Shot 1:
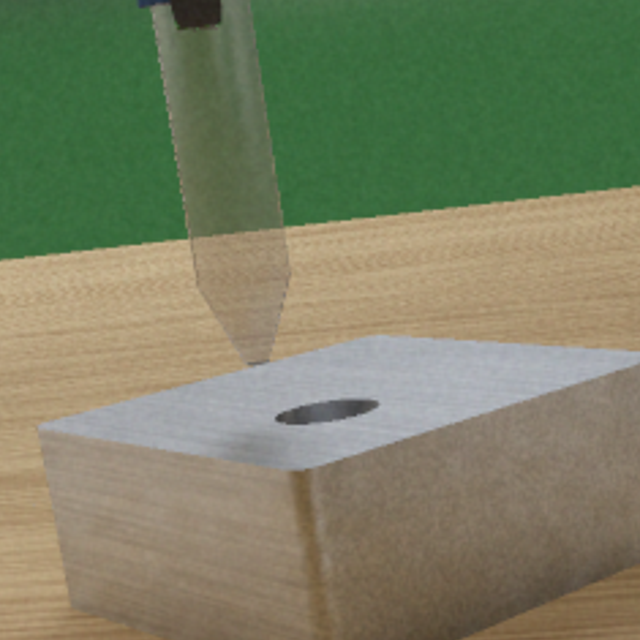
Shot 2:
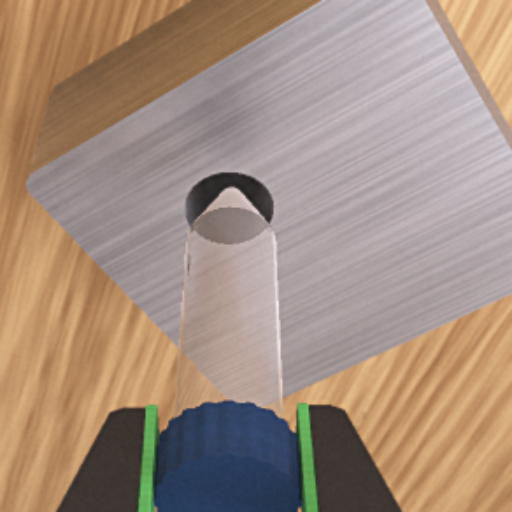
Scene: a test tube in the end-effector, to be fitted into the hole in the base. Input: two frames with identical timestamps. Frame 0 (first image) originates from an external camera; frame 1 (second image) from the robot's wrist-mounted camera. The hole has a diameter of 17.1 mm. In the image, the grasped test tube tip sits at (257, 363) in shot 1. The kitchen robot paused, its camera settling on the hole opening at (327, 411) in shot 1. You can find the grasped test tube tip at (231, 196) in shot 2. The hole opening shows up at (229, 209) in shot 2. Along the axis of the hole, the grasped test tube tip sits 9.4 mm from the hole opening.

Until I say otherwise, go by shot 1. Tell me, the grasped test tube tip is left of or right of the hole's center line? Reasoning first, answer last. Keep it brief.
Leading end at (257, 363), hole at (327, 411)
Gap along the axis ≈ 9.4 mm
Pushed straight in, it lands at (266, 420)
Its miss has a component of 61.2 px left
Scale that way ≈ 6.22 px/mm
Offset = 61.2 / 6.22 = 9.8 mm
Answer: Left

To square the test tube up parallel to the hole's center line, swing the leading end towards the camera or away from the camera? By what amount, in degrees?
Towards, 1 degree

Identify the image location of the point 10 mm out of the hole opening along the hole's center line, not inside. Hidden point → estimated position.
(317, 350)

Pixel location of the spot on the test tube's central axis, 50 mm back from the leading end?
(206, 45)

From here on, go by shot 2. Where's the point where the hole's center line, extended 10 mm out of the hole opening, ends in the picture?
(229, 241)

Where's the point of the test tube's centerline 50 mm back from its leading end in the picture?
(228, 409)

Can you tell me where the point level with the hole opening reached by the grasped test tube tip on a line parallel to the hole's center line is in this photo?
(231, 166)
